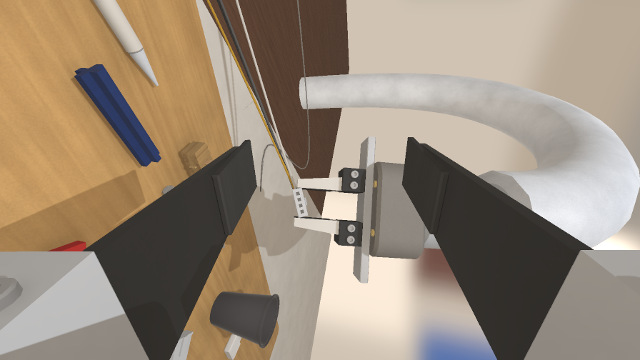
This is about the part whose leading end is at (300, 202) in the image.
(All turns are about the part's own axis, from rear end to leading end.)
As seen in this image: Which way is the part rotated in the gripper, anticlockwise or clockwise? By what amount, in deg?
18 degrees anticlockwise
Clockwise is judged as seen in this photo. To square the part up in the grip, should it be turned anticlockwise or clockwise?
clockwise
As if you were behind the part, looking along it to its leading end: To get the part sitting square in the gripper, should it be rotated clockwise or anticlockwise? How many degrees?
18 degrees anticlockwise
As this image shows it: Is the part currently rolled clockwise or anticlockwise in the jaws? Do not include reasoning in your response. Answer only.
anticlockwise
